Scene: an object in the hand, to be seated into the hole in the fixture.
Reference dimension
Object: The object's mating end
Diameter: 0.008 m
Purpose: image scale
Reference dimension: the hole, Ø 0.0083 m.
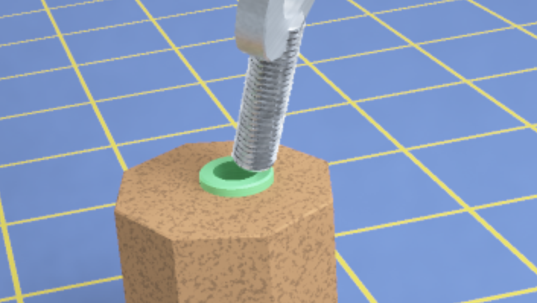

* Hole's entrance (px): x=235, y=170
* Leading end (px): x=253, y=157
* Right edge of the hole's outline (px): x=258, y=168
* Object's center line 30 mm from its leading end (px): x=279, y=26
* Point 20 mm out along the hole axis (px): x=227, y=68
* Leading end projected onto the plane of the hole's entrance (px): x=254, y=169
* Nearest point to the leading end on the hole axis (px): x=234, y=159

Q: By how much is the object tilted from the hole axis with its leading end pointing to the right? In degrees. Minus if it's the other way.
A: -11

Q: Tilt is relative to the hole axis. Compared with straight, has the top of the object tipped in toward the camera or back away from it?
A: It has tipped 19 degrees in toward the camera.

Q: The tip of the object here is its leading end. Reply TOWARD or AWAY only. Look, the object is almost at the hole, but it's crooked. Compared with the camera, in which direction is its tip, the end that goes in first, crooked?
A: AWAY

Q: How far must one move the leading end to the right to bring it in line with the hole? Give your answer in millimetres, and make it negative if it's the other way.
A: -3
